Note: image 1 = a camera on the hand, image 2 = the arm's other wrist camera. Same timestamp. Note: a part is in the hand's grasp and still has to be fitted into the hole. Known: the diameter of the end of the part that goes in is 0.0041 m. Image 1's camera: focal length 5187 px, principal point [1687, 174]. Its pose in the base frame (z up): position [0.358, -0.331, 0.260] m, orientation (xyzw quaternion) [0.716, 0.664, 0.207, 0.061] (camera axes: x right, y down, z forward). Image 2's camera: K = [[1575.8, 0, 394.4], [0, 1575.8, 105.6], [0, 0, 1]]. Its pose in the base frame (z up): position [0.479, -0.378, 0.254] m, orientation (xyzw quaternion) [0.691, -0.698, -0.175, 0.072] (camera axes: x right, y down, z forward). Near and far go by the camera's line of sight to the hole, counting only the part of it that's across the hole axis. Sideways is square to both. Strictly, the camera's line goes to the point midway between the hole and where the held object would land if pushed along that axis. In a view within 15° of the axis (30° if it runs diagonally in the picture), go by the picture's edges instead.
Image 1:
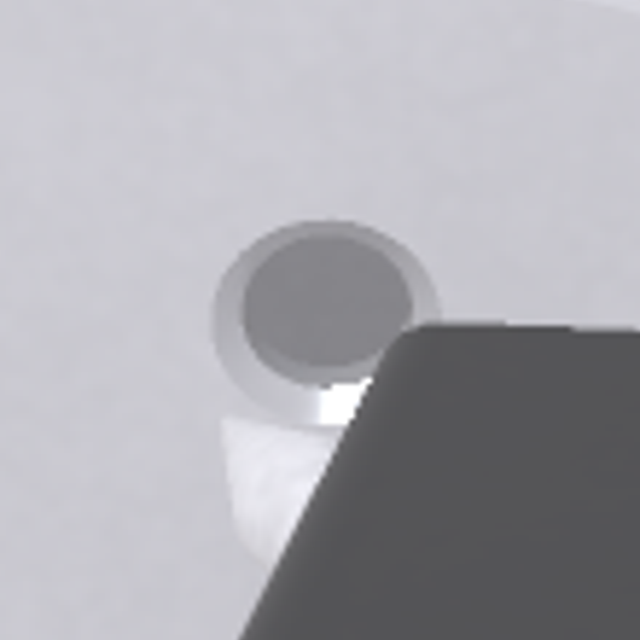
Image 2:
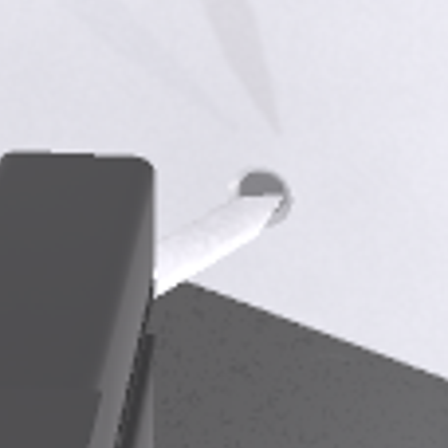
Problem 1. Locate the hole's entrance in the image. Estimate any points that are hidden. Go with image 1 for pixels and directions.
[326, 323]
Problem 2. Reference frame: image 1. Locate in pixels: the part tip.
[229, 425]
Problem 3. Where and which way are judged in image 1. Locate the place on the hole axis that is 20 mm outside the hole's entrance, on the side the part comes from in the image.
[309, 622]
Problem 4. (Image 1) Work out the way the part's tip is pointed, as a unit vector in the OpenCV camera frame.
[-0.56, -0.33, 0.76]
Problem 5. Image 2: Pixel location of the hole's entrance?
[259, 197]
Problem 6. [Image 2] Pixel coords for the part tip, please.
[280, 197]
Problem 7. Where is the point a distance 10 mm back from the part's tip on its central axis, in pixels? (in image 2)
[218, 232]
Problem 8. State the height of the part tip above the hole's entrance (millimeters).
3.2
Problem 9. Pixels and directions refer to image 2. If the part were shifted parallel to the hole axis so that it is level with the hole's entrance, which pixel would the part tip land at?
[287, 184]
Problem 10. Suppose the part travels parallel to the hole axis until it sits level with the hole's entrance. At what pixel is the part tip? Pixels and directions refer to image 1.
[233, 380]
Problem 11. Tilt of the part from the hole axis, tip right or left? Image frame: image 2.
Right
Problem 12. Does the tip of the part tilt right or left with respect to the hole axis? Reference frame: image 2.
Right
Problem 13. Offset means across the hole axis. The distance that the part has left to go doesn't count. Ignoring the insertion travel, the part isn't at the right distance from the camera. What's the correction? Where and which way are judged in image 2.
Move it farther from the camera.
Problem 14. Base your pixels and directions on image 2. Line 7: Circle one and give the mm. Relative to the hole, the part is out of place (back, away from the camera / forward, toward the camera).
Forward, toward the camera, 2.7 mm
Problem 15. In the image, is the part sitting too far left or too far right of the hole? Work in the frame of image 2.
Right
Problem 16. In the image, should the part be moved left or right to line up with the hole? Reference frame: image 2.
Left
